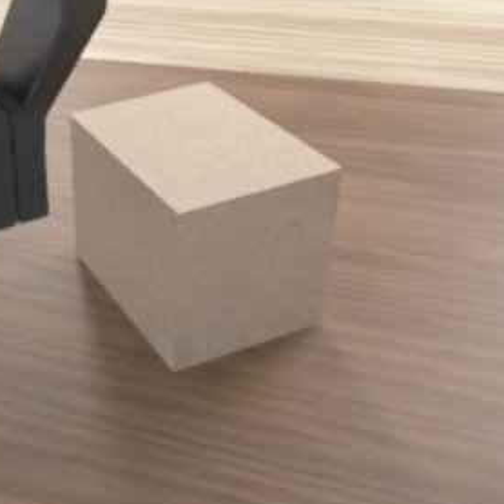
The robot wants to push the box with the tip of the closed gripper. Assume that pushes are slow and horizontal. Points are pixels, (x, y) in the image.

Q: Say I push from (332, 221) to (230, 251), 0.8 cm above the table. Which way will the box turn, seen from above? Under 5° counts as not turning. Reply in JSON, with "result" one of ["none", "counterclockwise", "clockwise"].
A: {"result": "none"}
